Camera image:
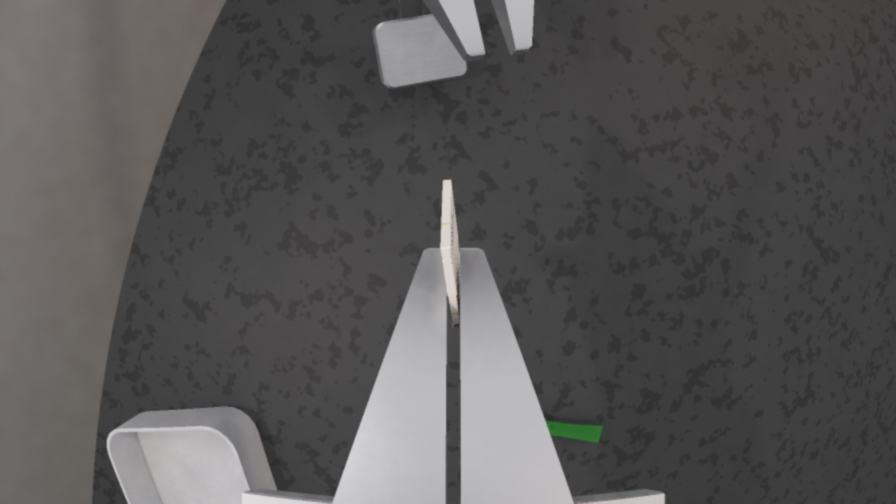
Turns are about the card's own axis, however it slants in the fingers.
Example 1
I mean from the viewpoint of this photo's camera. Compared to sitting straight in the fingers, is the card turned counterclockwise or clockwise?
counterclockwise
